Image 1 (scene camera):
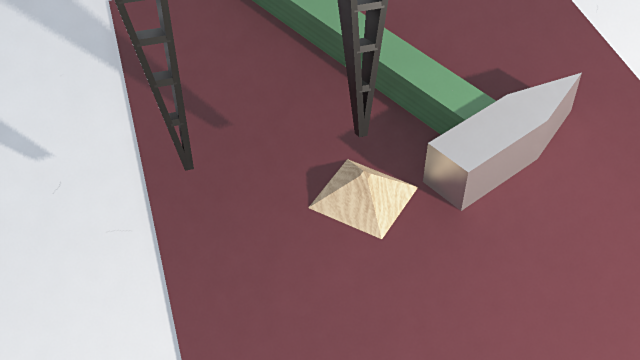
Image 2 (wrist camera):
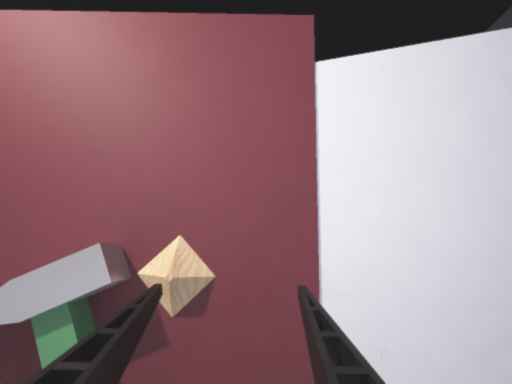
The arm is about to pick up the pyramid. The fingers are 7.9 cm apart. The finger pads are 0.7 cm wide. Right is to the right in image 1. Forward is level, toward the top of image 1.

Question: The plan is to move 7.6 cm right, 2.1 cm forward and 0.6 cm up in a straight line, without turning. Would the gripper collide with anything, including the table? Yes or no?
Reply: No
